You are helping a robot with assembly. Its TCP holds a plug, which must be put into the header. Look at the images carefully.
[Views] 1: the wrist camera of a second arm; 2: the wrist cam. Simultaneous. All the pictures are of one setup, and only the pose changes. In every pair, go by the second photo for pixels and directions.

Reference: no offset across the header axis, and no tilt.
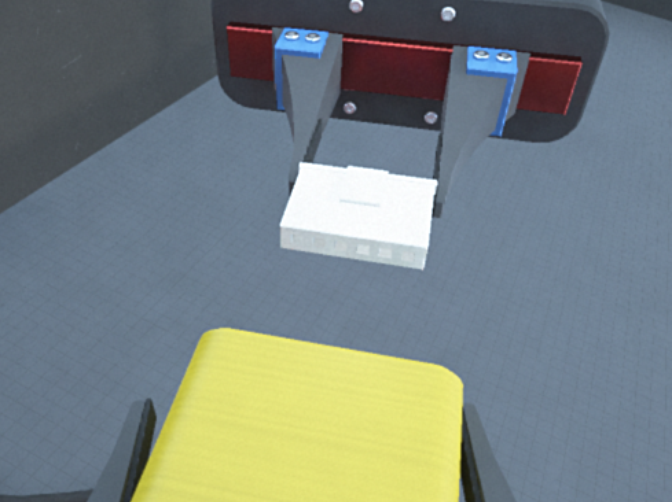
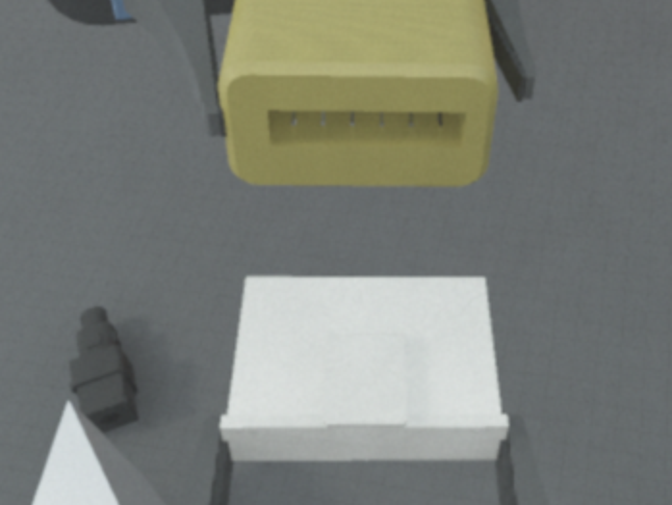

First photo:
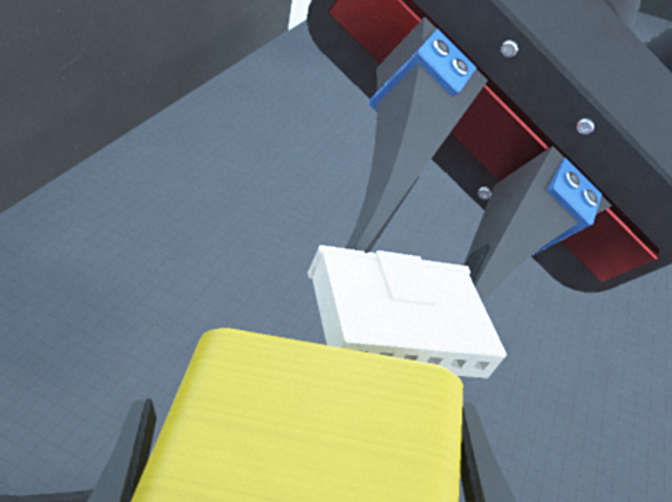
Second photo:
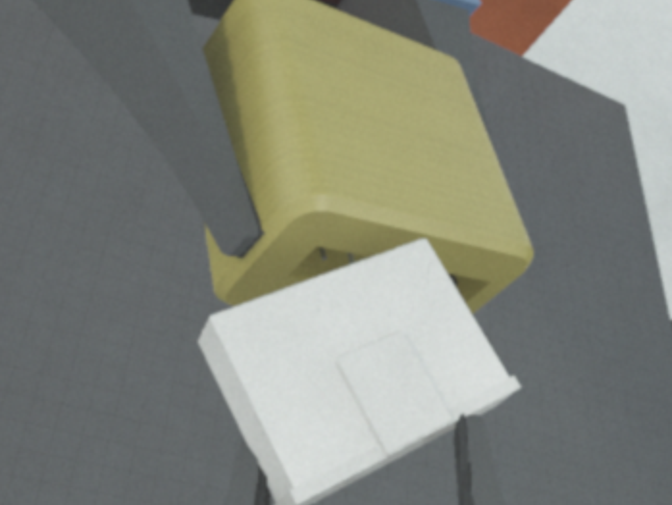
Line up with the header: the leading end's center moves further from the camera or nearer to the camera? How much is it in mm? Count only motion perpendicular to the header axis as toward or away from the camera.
16.8 mm further

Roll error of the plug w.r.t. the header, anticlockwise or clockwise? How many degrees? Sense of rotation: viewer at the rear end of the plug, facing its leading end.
18 deg anticlockwise

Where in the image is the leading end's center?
[317, 285]

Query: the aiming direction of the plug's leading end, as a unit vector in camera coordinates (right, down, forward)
[-0.49, -0.82, 0.30]

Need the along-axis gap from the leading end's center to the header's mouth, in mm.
7.4
